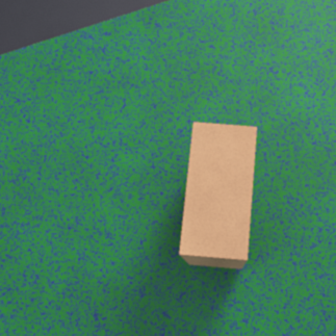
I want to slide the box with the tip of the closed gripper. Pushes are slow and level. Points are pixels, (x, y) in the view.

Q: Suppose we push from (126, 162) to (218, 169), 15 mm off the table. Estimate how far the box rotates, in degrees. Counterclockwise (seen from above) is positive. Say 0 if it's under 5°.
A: -32
